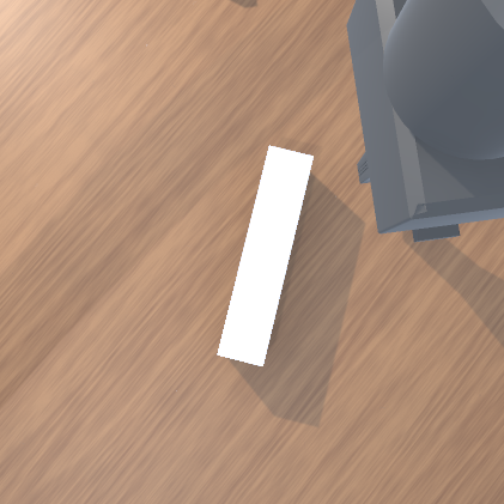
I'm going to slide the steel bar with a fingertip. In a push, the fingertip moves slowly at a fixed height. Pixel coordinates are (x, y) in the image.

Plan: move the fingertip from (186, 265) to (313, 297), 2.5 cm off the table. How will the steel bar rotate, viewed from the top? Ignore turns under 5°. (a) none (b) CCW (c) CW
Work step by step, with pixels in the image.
In the image, it goes mostly right.
The center of mass is at (265, 256).
The push's line passes below the center of mass.
Pushing right, below the center of mass, turns it counterclockwise.
Answer: b
